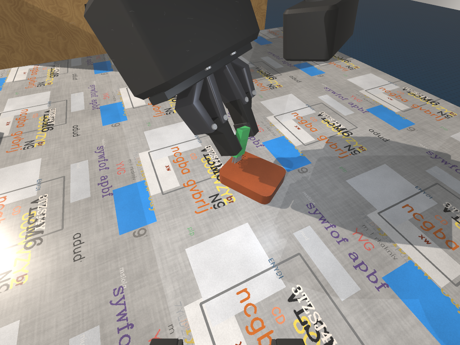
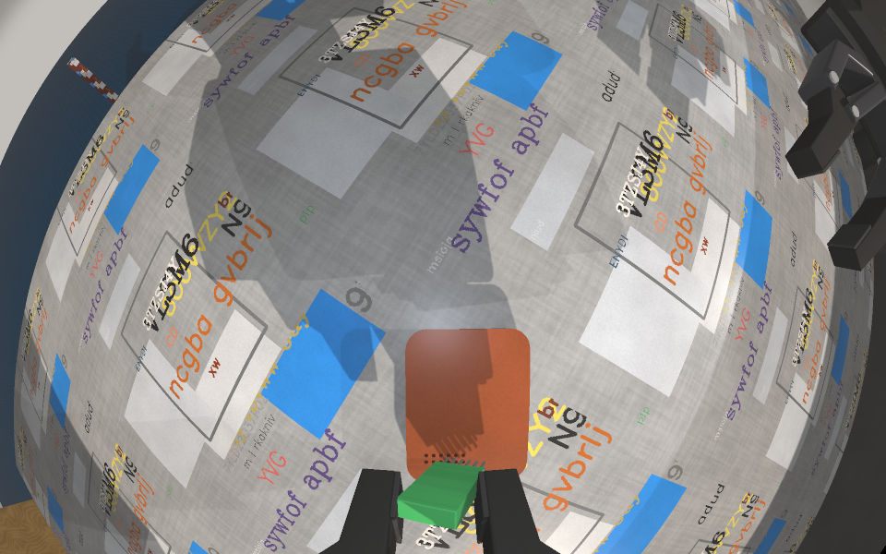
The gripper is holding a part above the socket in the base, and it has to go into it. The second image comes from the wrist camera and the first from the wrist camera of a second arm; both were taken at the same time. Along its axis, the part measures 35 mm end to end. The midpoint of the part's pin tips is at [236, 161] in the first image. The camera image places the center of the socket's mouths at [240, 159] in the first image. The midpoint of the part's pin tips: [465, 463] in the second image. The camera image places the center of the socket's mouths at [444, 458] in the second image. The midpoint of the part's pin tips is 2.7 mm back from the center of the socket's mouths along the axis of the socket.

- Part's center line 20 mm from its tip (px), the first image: [240, 142]
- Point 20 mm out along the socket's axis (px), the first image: [241, 144]
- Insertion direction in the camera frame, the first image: [0.00, 0.68, 0.73]
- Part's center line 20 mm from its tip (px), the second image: [445, 490]
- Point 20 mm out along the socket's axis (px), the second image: [445, 484]
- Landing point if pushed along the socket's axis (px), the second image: [465, 460]
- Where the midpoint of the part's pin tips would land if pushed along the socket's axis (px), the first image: [236, 163]
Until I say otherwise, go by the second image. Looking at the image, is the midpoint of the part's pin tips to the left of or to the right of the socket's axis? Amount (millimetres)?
7 mm right
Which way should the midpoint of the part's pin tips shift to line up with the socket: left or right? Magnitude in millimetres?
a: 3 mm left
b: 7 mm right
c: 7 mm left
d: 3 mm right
c
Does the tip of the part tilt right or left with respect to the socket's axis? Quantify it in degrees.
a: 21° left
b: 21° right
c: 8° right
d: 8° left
b
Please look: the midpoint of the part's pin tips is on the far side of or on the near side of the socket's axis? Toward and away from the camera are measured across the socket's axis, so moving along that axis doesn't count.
Far side
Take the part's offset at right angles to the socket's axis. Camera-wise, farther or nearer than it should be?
Farther
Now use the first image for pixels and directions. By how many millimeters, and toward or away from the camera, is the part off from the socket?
6 mm toward the camera.
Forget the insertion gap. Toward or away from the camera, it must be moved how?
Away from the camera
